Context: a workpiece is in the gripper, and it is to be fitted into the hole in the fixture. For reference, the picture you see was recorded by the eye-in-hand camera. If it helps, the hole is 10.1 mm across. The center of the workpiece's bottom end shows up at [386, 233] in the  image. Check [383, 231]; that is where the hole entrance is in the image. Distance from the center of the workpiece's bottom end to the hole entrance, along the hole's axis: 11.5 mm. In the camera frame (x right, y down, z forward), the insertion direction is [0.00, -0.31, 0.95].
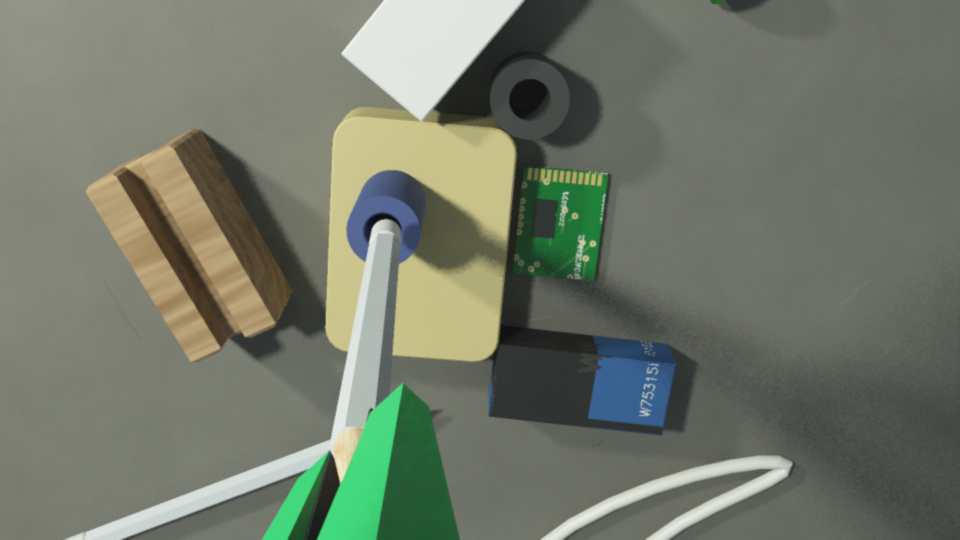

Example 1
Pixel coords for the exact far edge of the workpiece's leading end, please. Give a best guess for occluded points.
[383, 243]
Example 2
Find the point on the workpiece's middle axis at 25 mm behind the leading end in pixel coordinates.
[383, 256]
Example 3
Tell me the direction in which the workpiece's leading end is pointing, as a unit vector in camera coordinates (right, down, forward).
[-0.06, -0.26, 0.96]
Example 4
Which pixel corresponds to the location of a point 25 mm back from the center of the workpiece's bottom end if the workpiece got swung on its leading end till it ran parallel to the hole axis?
[377, 263]
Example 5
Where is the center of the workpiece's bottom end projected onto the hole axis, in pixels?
[379, 244]
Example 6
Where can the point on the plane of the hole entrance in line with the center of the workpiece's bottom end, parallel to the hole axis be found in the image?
[390, 221]
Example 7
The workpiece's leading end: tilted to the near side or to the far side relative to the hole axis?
Far side
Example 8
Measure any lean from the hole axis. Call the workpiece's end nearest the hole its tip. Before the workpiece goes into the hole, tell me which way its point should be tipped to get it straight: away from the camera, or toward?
Toward
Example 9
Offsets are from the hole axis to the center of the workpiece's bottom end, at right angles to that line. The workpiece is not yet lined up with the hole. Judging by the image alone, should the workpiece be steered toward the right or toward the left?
Toward the left
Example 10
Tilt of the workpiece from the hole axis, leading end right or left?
Left
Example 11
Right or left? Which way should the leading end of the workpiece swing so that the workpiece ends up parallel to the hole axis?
Right
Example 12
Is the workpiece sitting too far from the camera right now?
No
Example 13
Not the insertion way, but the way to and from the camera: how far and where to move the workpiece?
3.5 mm farther from the camera
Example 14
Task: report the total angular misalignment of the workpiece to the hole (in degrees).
5
